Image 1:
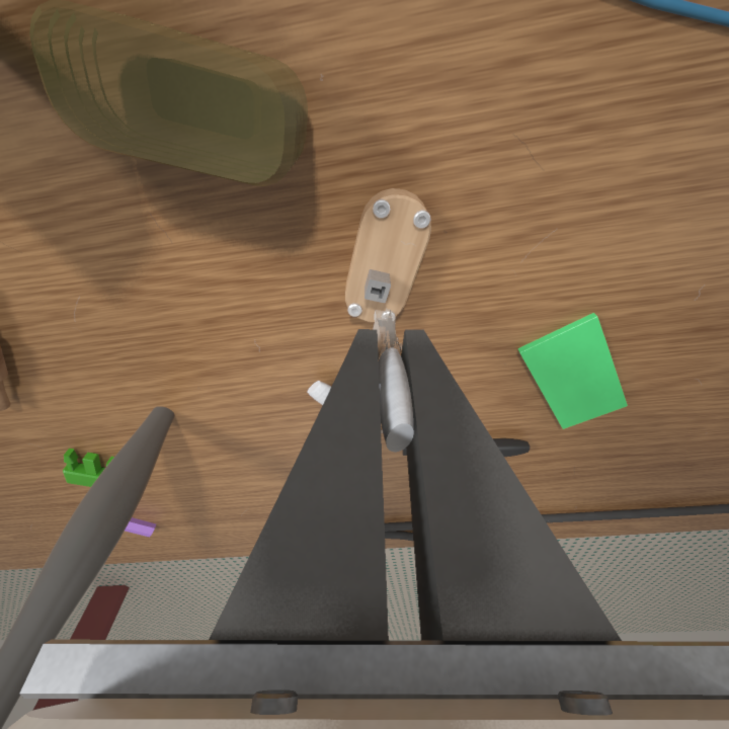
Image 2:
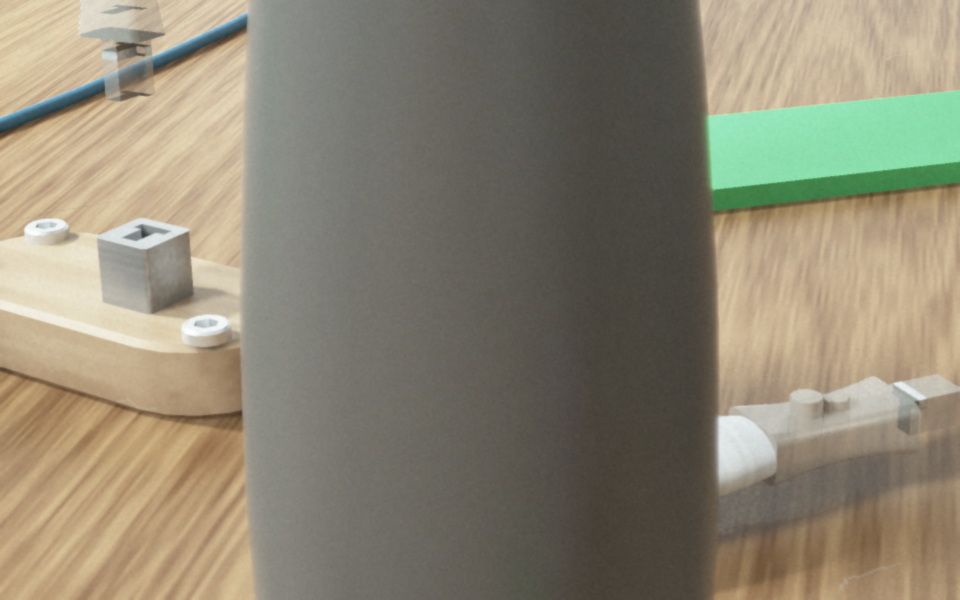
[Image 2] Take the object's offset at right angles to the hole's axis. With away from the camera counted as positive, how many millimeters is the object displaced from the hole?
1.3 mm

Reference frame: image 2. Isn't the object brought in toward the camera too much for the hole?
No

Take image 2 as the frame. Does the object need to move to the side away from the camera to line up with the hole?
No

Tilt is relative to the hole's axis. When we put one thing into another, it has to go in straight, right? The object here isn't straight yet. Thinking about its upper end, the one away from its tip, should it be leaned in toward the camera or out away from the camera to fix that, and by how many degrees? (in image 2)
In toward the camera, 2 degrees.
